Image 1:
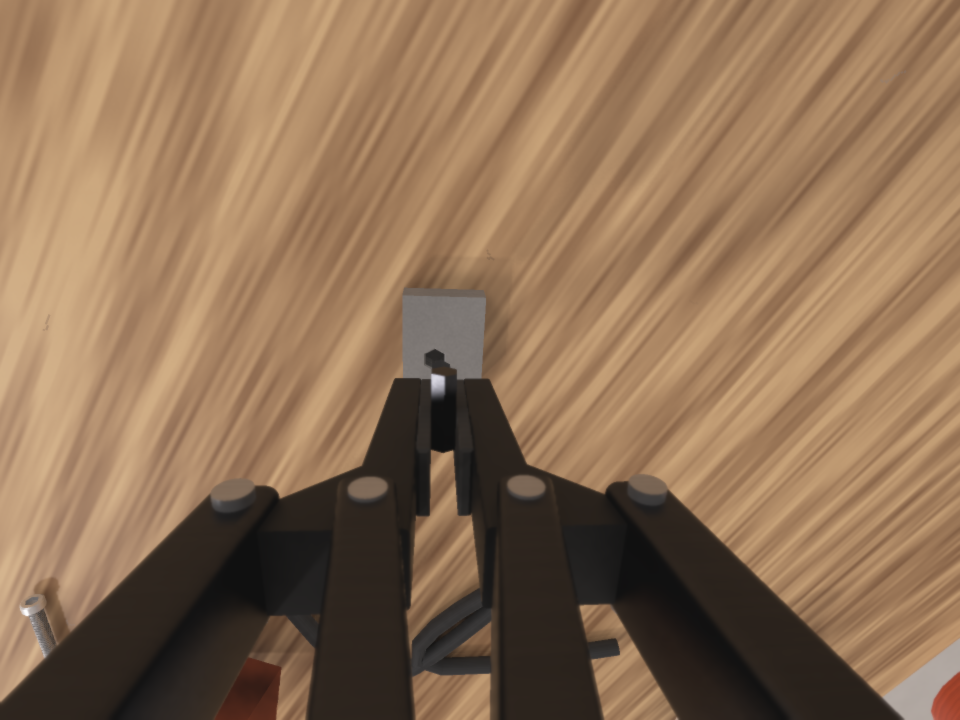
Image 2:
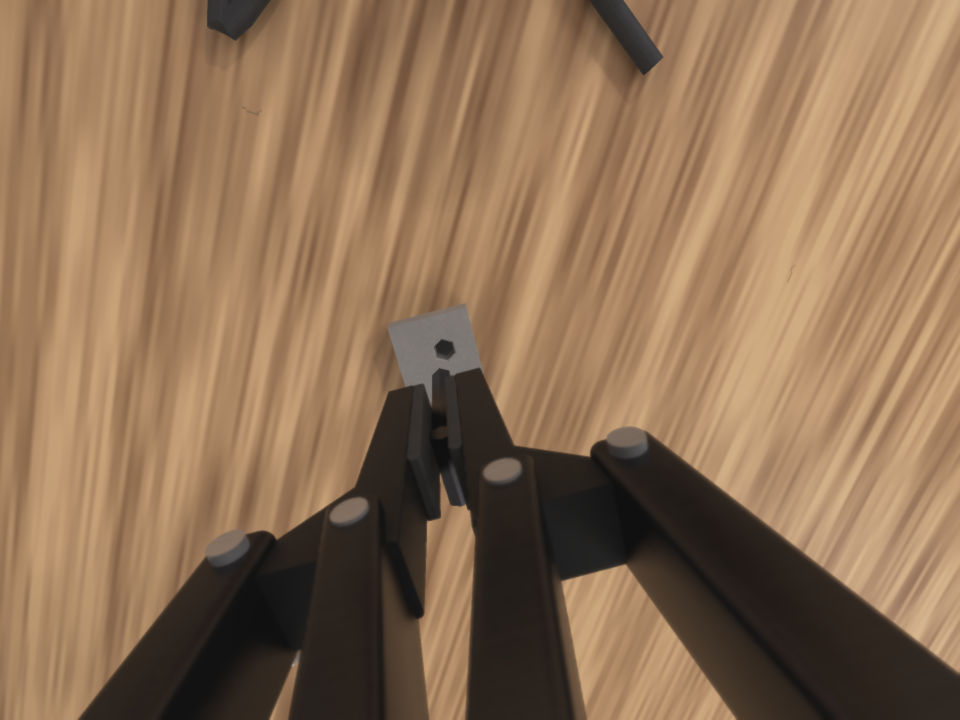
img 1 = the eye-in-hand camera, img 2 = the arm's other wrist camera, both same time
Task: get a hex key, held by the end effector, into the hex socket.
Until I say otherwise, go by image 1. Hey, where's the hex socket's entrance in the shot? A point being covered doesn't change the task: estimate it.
[434, 359]
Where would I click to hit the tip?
[440, 368]
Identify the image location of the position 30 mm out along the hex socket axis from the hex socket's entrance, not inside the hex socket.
[435, 415]
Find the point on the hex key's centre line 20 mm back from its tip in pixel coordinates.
[442, 402]
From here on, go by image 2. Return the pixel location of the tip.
[442, 376]
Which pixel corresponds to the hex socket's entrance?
[444, 350]
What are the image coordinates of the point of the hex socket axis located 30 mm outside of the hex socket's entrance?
[443, 385]
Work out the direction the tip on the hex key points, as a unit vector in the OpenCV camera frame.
[-0.08, -0.33, 0.94]
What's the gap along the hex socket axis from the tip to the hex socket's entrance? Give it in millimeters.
13 mm
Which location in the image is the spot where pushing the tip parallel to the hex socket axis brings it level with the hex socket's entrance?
[442, 362]
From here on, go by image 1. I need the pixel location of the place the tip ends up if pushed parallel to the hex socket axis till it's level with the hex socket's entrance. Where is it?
[440, 348]
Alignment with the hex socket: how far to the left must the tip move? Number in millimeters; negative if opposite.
1
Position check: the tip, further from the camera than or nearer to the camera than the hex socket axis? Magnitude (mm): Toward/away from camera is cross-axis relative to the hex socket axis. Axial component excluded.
3 mm nearer
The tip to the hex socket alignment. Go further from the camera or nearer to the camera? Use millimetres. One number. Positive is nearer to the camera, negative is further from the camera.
-3
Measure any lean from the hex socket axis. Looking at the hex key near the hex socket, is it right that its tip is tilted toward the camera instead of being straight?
No
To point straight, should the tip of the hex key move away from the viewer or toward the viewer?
toward
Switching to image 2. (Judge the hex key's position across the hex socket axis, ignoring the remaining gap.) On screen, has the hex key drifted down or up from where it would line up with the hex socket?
Down
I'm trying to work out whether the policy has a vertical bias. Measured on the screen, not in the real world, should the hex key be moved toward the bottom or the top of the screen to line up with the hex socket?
Top
